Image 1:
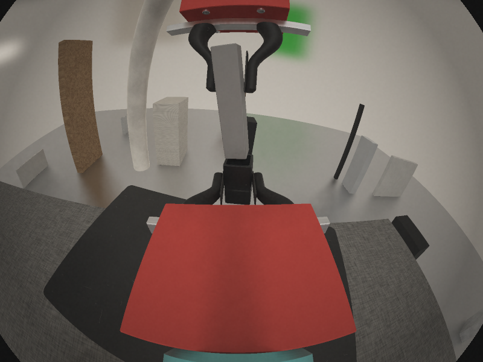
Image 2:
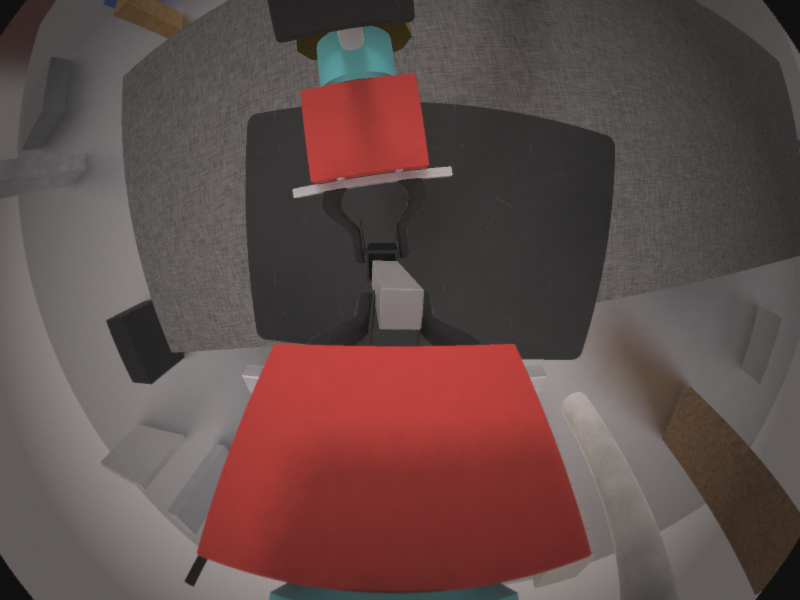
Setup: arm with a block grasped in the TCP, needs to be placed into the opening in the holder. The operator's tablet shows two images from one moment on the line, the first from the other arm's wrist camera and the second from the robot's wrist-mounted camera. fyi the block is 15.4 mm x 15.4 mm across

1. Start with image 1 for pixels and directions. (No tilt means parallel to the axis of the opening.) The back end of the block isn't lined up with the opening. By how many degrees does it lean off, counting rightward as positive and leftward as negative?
-5°

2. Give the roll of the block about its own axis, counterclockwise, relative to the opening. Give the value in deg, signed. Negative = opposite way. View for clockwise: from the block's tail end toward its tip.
-3

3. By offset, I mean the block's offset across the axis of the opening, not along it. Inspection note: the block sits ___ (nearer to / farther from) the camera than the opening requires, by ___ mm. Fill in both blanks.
Farther from, 3.9 mm

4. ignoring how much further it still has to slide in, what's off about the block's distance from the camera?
it's too far

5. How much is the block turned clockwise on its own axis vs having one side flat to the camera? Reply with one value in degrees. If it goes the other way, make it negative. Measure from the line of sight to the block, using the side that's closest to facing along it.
13

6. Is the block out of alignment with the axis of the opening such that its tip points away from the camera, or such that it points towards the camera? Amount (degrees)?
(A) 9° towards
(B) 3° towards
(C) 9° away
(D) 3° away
D

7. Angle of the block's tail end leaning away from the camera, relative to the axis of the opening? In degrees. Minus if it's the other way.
-3

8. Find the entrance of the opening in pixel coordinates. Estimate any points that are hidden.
(238, 159)

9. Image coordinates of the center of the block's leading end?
(237, 154)

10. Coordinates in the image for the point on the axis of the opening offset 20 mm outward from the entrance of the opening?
(239, 133)

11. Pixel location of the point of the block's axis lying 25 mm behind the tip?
(234, 121)

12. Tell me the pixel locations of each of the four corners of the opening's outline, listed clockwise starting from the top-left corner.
(229, 154), (250, 155), (249, 165), (225, 164)

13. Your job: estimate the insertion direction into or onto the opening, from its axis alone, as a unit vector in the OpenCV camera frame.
[0.00, 0.83, 0.55]

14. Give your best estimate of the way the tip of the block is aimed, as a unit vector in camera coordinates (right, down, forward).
[0.09, 0.80, 0.59]

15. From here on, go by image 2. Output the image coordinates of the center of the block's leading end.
(384, 273)

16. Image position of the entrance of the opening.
(382, 266)

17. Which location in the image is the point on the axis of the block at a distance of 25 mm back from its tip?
(388, 281)

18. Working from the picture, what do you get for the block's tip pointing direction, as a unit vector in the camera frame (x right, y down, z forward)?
[-0.11, -0.24, 0.96]

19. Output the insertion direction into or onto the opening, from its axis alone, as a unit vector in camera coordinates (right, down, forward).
[-0.03, -0.31, 0.95]

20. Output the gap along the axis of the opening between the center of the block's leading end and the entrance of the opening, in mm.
2.4

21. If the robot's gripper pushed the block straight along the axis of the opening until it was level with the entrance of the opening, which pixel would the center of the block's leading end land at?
(384, 272)

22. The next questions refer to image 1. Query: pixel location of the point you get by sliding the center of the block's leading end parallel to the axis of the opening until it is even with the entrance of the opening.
(237, 157)

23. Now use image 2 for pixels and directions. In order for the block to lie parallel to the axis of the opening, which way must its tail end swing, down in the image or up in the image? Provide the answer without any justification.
Down

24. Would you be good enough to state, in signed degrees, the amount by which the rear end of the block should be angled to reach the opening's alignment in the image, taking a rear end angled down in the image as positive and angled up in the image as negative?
+4°
